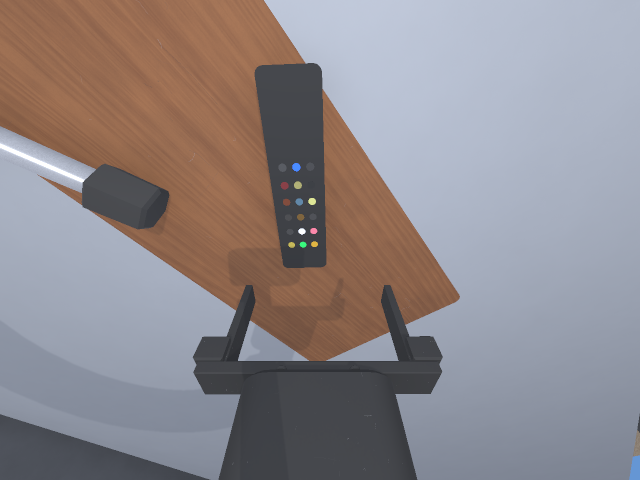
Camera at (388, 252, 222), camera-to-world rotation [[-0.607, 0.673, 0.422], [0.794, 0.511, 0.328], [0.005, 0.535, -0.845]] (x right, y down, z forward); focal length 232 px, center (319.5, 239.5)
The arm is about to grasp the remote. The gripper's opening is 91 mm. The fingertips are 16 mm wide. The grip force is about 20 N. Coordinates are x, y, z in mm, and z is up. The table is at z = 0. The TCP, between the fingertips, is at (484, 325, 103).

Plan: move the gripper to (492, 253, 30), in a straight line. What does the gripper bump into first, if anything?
Nothing

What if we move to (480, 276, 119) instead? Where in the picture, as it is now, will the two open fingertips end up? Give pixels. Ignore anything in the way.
(175, 272) and (333, 272)

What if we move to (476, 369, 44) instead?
(312, 264) and (406, 264)
